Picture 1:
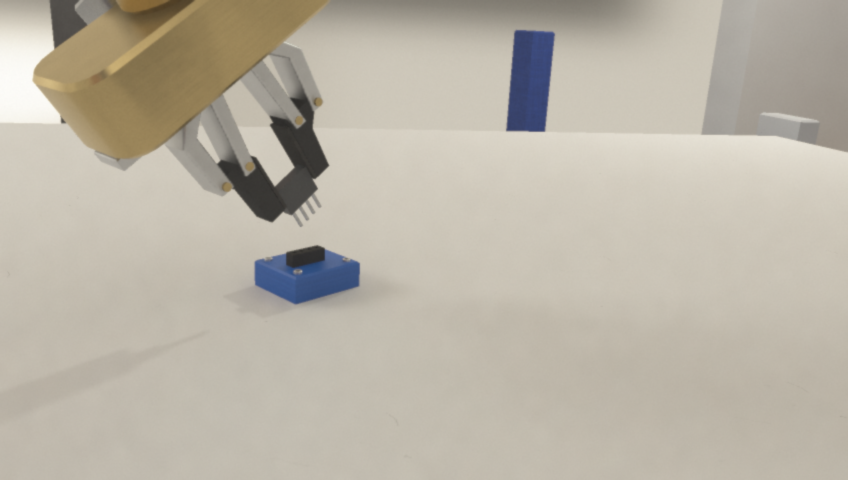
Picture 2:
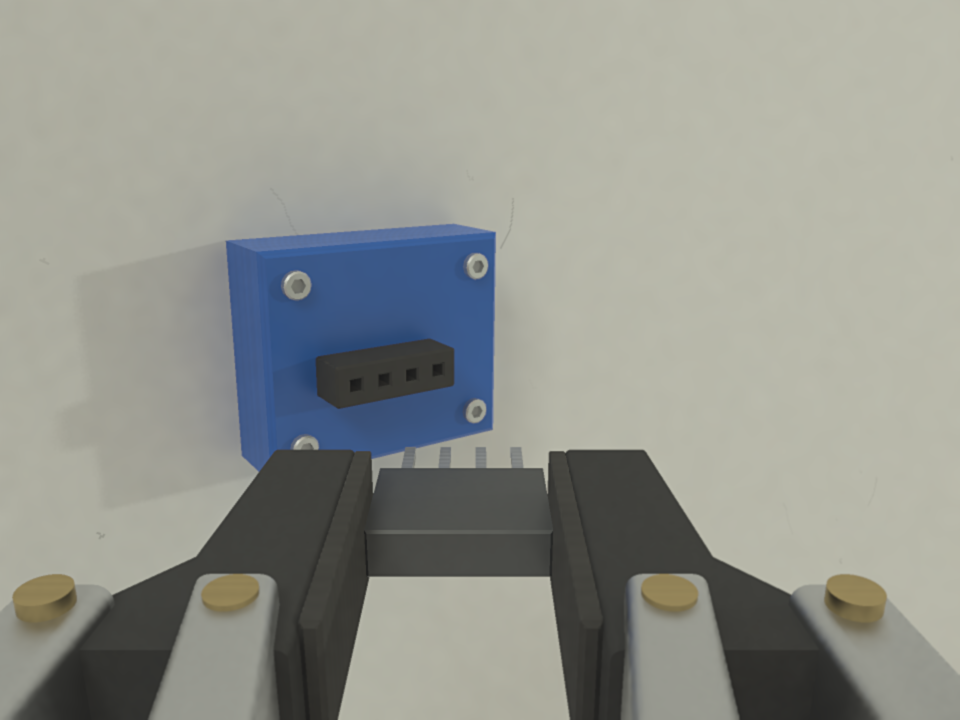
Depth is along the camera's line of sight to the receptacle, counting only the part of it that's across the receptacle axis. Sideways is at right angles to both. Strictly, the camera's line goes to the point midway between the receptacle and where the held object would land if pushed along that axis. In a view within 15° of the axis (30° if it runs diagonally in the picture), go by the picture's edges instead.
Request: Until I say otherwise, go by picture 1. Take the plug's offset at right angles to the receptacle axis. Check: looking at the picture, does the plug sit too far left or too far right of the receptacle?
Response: Too far right
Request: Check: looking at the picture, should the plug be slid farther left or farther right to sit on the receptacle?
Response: Farther left
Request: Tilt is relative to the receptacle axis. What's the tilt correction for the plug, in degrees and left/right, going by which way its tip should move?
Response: 25° left
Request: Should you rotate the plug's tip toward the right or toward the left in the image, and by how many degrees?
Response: Toward the left, 25°
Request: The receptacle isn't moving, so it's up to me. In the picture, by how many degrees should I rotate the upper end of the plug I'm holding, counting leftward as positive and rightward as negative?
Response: -25°
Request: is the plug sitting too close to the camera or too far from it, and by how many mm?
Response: too close to the camera, 5.1 mm
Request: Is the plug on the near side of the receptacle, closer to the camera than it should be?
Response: Yes
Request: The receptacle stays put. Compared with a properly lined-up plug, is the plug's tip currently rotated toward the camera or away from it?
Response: The tip is rotated 25° away from the camera.
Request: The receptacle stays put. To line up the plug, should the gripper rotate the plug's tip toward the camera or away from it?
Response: Rotate the tip 25° toward the camera.
